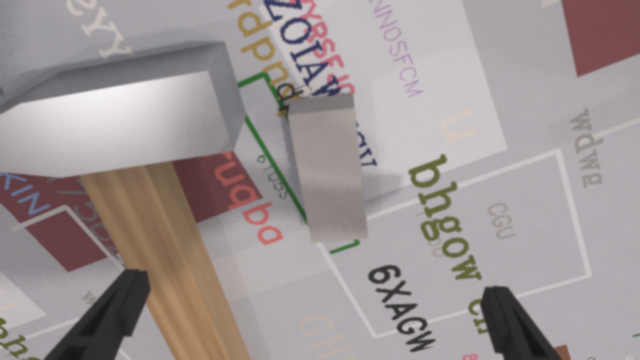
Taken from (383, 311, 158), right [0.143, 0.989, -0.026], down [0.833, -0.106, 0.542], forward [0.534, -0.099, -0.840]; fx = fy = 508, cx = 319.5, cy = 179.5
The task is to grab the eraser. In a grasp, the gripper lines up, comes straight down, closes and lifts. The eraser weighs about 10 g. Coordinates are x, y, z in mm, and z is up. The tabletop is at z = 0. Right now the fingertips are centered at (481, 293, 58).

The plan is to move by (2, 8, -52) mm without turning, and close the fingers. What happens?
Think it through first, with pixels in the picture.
Open fingertips: (217, 179) and (468, 191)
Their height above the table: 6 mm
Way in: clear.
The fingers overlap it by 6 mm from their tips.
Width at the pads: 22 mm
Once gripped, the pads press on it about 10° from head-on.
Weight: about 10 g
Center of mass: (331, 172), 5 mm horizontally from the middle of where it's gripped
The pads can hold that.
Answer: It's held firmly, and lifts cleanly.
